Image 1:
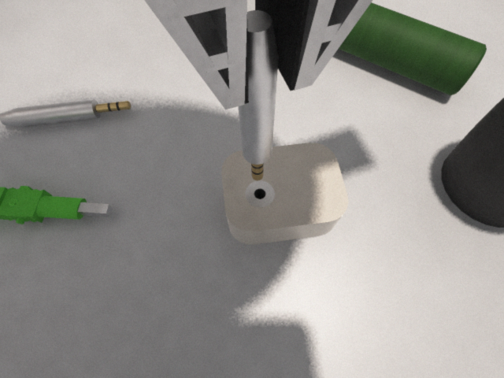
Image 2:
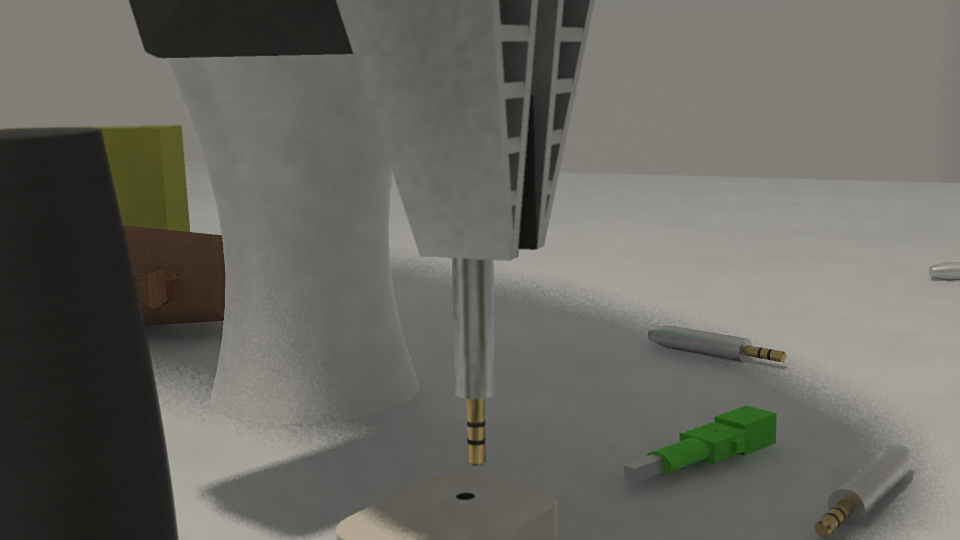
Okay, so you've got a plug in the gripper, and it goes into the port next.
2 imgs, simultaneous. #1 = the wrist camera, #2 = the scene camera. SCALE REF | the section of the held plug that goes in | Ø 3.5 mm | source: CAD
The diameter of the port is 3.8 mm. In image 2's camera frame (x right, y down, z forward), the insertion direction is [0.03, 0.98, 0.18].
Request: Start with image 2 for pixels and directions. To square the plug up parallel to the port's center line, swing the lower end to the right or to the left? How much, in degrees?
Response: 1° right

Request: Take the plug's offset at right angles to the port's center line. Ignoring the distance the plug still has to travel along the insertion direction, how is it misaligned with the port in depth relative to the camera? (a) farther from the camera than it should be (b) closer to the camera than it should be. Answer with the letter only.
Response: b

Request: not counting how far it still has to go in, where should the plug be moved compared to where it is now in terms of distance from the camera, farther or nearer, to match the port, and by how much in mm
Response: farther, 1.3 mm

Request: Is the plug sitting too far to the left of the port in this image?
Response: No

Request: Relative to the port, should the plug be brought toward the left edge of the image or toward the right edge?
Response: It should be brought toward the left edge.

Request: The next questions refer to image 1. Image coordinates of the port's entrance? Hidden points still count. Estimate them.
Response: [259, 193]

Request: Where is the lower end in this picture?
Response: [257, 176]

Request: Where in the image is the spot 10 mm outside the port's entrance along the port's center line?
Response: [260, 179]

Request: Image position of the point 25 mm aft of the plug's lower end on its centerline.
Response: [256, 125]

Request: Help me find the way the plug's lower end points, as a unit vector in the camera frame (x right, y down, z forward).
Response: [0.02, 0.43, 0.90]

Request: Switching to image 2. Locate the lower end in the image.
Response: [476, 463]

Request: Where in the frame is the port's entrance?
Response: [465, 496]

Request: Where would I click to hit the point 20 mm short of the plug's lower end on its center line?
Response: [474, 362]

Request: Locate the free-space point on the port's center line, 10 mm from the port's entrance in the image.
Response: [463, 447]

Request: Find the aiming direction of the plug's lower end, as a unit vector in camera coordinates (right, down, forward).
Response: [0.02, 0.99, 0.17]

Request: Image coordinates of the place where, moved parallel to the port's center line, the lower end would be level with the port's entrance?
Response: [478, 498]

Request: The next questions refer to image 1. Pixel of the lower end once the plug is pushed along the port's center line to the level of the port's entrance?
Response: [257, 186]
